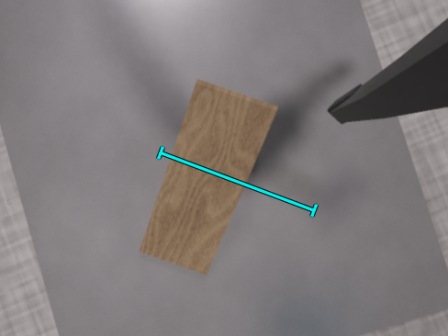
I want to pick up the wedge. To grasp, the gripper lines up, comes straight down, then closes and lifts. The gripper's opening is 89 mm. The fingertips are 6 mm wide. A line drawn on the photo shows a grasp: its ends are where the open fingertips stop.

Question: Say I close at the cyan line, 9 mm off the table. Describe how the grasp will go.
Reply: It's held firmly, and lifts cleanly.
